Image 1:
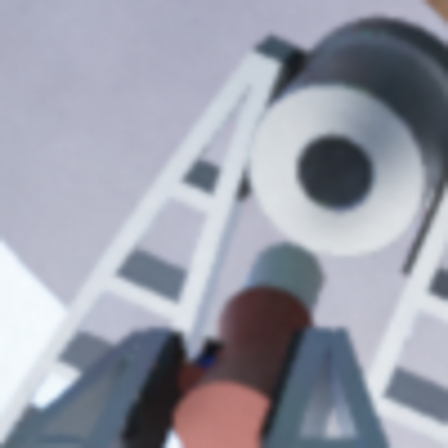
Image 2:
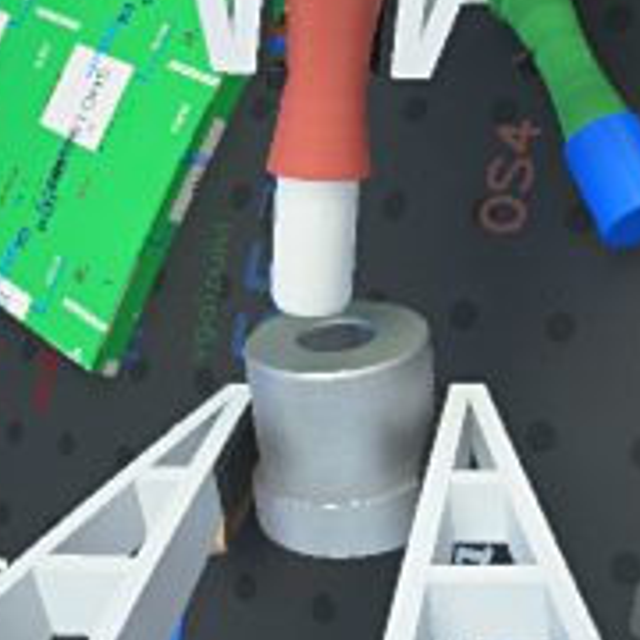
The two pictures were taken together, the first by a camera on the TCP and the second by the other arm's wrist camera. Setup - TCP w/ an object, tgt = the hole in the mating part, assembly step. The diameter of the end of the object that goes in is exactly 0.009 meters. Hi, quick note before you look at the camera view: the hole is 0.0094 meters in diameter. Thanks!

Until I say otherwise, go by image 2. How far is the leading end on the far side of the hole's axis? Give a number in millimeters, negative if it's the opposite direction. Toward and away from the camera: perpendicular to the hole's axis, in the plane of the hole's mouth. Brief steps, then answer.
Image 2: leading end at (310, 304), hole at (336, 334)
Image 1: leading end at (289, 271), hole at (335, 172)
Let g be the gap along the axis, d the offset away from image 2's camera, and s the offset to the right in image 2
s ≈ -2.6 mm
In image 2 it looks 3.6 mm out along the axis: 0.92 g + 0.39 d = 3.6
In image 1 it looks 12.8 mm out along the axis: 0.47 g - 0.76 d - 0.44 s = 12.8
Solving: g = 8.3 mm, d = -10.2 mm
So: -10.2
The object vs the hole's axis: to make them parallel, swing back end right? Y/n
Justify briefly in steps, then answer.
Leading end at (310, 304)
30 mm back along its center line: (330, 35)
If it were straight, that would be at (288, 37)
The difference has a component of 41.5 px right
At about 9.55 px/mm, that's 41.5 / 9.55 = 4.3 mm
Its back end leans asin(4.3 / 30) = 8° that way, so its leading end points left
So: No
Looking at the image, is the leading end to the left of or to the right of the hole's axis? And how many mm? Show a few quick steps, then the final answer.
Leading end at (310, 304), hole at (336, 334)
Gap along the axis ≈ 8.2 mm
Pushed straight in, it lands at (318, 371)
Its miss has a component of 21.9 px left
Scale that way ≈ 8.35 px/mm
Offset = 21.9 / 8.35 = 2.6 mm
So: 2.6 mm left
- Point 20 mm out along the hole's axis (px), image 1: (283, 240)
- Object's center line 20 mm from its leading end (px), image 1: (259, 350)
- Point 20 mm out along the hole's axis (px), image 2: (322, 177)
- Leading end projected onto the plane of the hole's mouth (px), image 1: (309, 243)
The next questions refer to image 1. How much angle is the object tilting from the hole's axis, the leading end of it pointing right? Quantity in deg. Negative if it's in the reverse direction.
-9
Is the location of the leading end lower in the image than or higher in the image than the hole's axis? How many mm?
9.6 mm lower
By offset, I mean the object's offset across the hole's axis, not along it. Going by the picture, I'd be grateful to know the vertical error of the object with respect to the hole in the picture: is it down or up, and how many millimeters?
Down, 9.6 mm
